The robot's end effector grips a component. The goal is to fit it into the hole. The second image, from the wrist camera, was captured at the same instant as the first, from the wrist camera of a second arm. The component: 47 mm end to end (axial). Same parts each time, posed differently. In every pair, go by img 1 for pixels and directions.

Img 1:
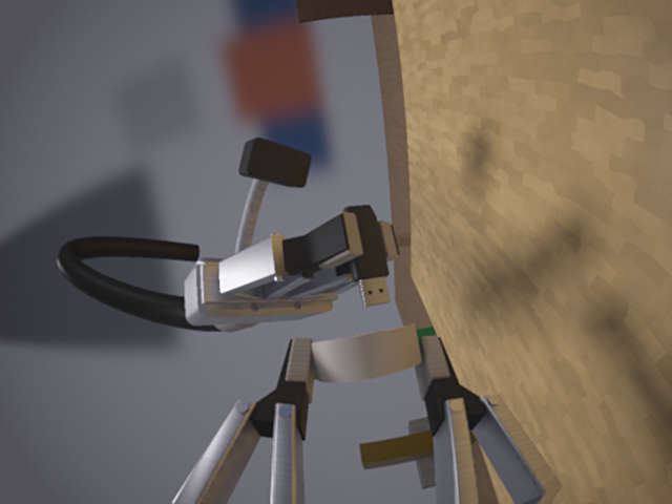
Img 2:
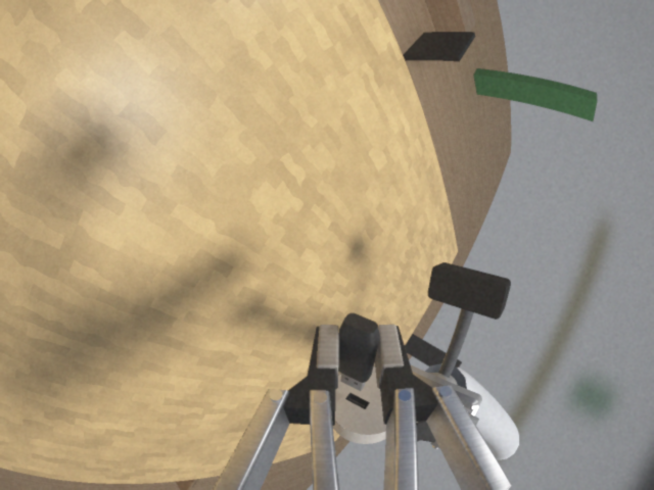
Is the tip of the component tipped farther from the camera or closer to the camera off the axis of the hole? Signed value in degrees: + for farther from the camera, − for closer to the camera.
2
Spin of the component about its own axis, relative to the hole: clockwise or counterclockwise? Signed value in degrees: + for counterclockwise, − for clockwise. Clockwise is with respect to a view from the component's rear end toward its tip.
2
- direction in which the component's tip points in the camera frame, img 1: [0.18, 0.95, -0.27]
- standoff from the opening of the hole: 11.8 mm

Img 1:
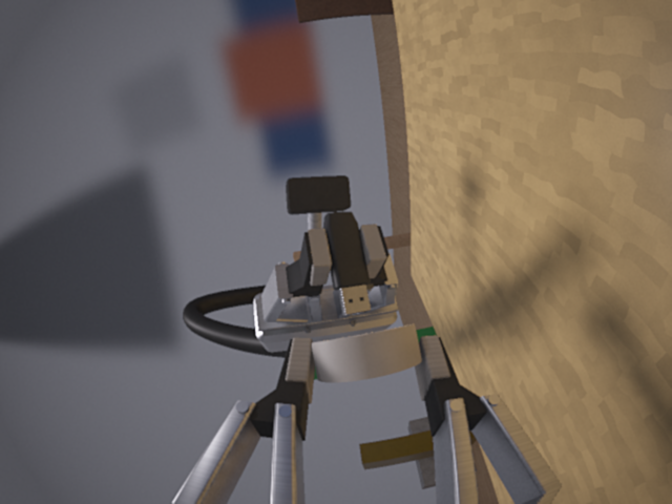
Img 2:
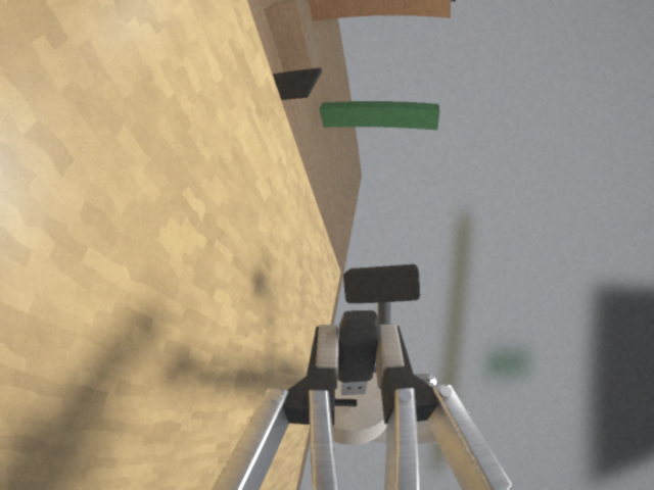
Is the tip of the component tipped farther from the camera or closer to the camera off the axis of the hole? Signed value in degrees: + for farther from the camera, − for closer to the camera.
3
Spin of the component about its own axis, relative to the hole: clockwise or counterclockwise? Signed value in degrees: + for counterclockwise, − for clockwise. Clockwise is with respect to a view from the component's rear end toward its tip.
7
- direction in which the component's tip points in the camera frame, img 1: [0.18, 0.95, -0.24]
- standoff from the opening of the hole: 9.8 mm

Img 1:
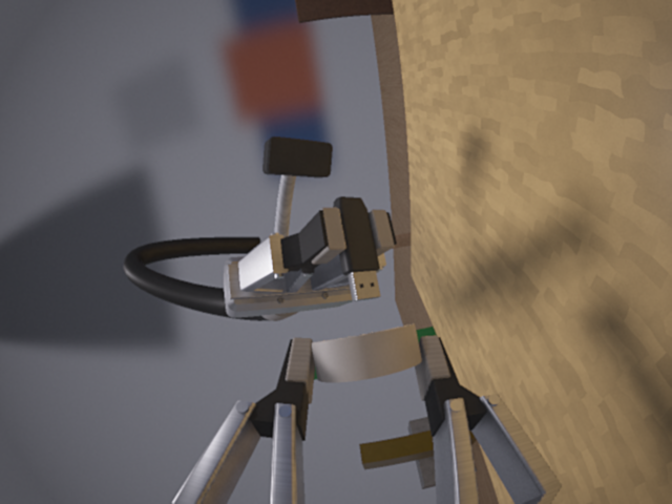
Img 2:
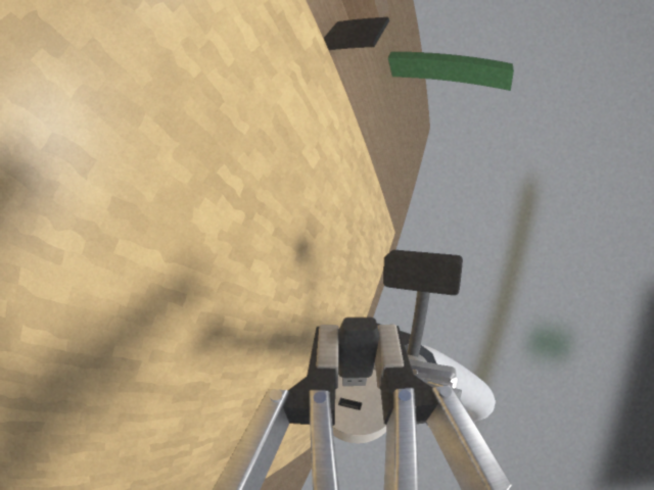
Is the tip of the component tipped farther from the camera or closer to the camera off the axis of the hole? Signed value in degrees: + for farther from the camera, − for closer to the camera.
1
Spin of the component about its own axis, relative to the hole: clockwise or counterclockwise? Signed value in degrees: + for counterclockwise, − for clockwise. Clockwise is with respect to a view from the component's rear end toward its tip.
16
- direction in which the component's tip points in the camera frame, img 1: [0.17, 0.95, -0.27]
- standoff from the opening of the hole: 14.4 mm
